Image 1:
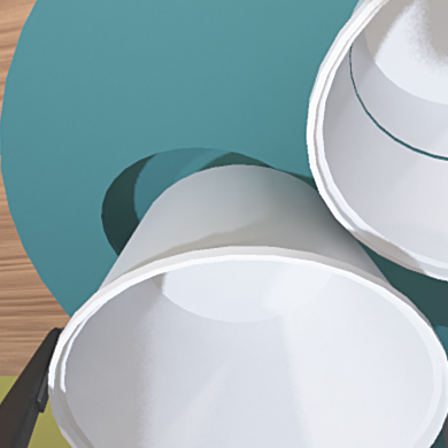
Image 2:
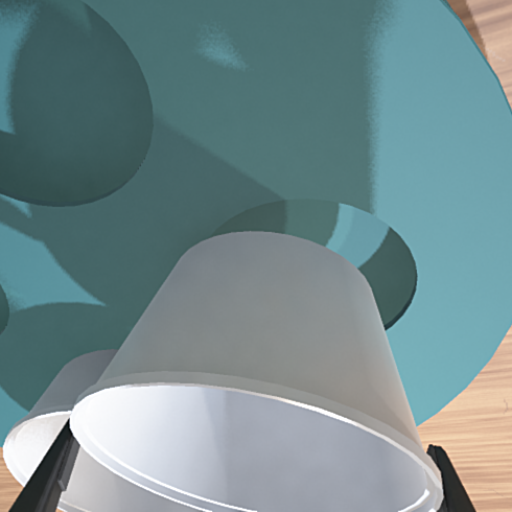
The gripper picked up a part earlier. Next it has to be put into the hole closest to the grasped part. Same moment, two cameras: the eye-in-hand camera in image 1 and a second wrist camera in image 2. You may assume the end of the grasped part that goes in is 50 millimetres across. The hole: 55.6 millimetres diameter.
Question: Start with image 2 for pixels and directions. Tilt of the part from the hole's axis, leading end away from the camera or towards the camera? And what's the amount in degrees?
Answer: towards, 8.3 degrees
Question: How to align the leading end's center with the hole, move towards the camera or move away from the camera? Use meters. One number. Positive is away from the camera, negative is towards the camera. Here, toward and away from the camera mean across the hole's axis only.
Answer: -0.0001
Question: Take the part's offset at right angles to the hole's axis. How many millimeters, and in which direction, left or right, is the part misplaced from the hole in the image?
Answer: 8.1 mm, left
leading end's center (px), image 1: (239, 249)
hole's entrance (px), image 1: (208, 232)
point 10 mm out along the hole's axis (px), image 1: (203, 263)
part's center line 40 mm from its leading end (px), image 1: (246, 396)
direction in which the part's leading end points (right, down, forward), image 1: [0.03, -0.47, 0.88]
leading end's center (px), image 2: (269, 296)
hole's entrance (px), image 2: (302, 284)
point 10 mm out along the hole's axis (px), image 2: (303, 315)
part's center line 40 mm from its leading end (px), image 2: (246, 460)
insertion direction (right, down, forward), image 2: [0.13, -0.61, 0.78]
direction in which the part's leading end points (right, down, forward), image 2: [0.21, -0.71, 0.67]
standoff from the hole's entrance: 0.0044 m
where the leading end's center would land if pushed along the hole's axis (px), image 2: (270, 284)
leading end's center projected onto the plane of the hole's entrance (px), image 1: (240, 236)
